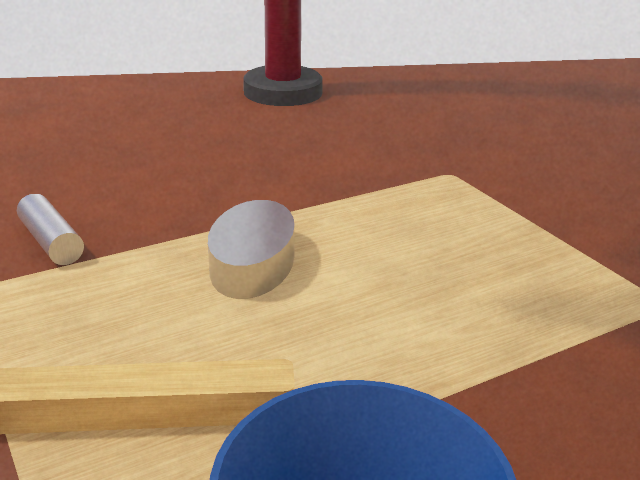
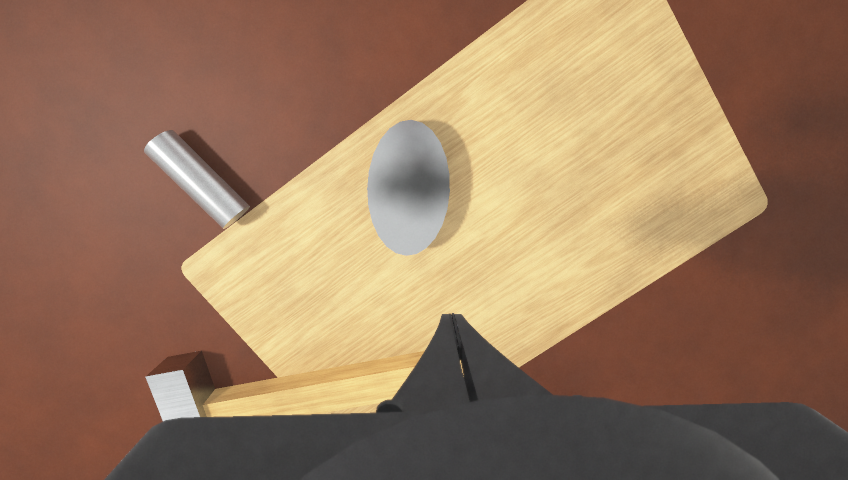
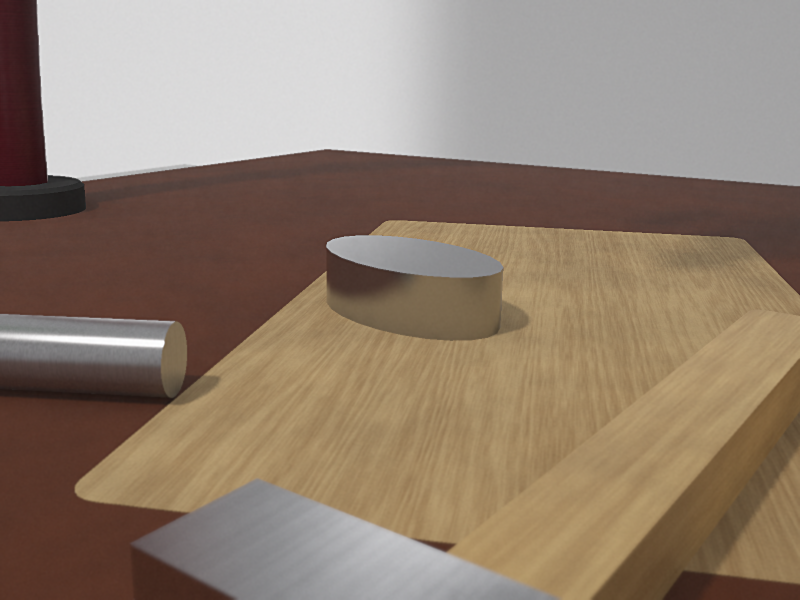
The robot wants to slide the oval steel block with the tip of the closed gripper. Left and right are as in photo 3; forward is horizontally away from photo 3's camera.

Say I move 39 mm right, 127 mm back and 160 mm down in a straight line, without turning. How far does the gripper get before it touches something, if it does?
All the way
